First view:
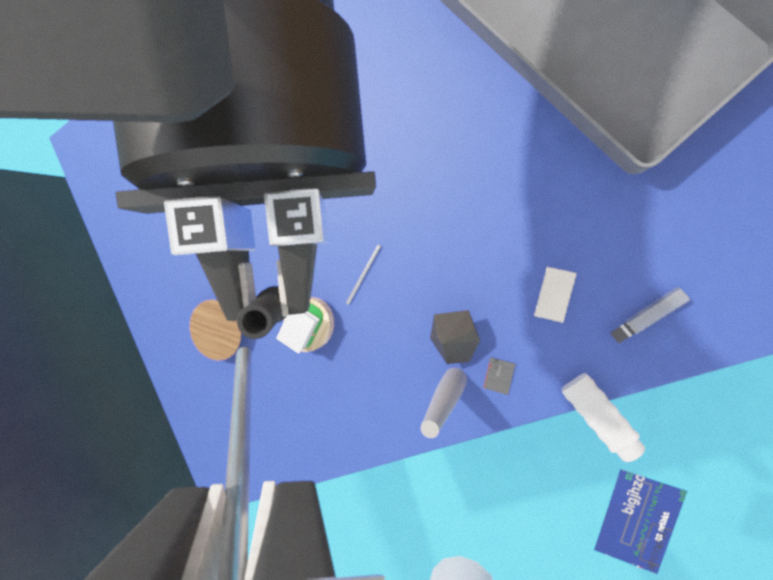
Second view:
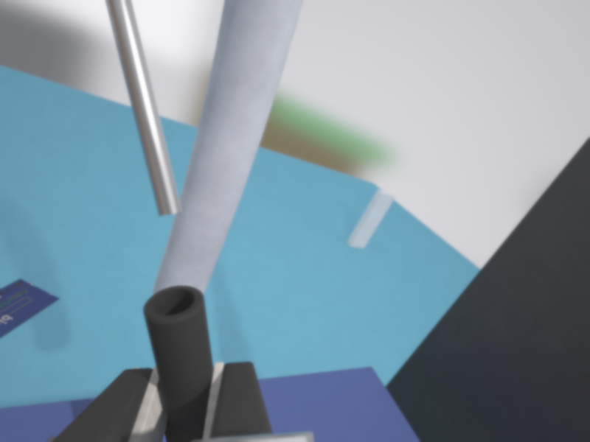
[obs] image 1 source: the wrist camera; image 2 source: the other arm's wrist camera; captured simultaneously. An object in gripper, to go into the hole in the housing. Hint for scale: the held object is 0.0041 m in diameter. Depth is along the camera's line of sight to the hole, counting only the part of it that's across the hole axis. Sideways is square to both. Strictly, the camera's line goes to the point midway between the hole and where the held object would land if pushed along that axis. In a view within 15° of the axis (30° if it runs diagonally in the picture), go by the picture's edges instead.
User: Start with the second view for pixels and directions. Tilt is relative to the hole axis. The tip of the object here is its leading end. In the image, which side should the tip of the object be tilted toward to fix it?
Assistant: Left
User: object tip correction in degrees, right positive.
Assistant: -3.7
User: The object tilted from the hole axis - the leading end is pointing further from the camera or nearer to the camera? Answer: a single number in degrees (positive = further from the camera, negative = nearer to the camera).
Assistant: -18.1
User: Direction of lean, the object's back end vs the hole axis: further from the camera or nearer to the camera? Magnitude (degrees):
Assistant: further, 18.1°
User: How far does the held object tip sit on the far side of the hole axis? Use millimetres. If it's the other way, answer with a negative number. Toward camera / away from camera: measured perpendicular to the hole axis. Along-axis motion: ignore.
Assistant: 5.4
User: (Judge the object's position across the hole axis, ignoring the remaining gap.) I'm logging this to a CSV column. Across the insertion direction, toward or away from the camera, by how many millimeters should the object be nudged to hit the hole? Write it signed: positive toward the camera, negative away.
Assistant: 5.4
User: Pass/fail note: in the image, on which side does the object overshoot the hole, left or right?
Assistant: Right
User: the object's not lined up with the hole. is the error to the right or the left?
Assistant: to the right
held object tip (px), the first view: (244, 353)
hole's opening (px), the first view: (254, 322)
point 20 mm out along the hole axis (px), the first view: (238, 336)
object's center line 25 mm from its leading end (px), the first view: (241, 409)
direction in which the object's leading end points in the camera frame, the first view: [-0.27, -0.37, 0.89]
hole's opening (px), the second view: (174, 301)
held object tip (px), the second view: (170, 213)
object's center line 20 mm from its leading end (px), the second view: (143, 103)
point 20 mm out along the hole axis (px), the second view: (156, 205)
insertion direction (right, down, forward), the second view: [-0.01, 0.90, 0.43]
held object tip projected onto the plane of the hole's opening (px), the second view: (181, 283)
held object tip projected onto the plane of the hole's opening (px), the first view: (256, 340)
